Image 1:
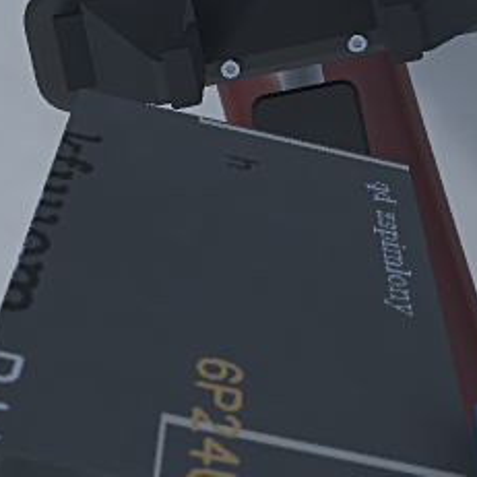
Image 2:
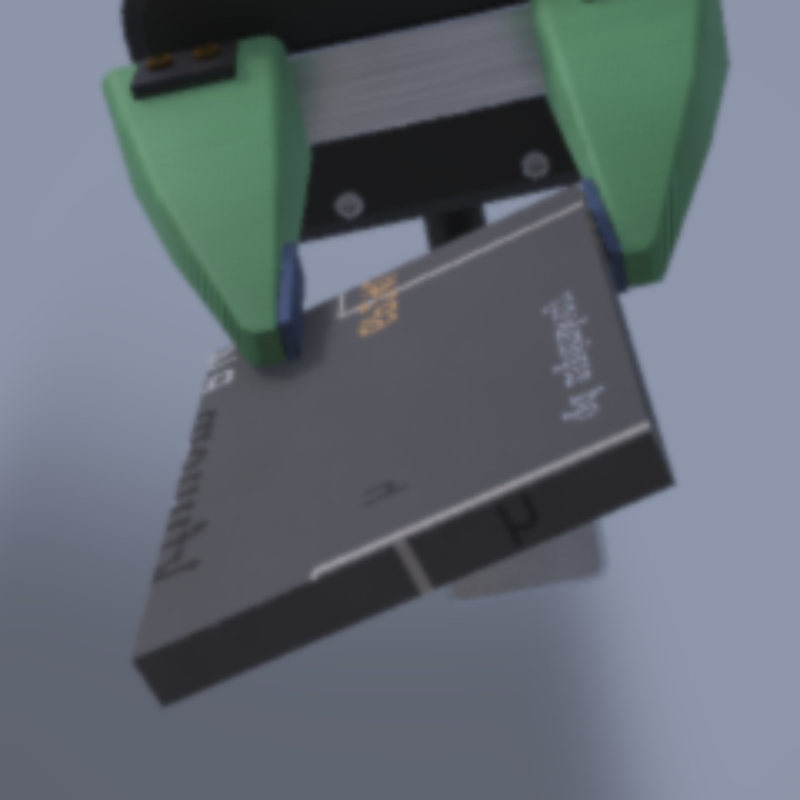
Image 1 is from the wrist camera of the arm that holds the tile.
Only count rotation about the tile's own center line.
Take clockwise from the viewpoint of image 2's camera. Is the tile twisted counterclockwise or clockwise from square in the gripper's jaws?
counterclockwise
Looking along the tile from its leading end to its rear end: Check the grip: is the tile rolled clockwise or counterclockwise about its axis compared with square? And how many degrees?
counterclockwise, 14°
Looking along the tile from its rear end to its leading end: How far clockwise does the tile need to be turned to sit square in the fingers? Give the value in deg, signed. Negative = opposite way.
-14
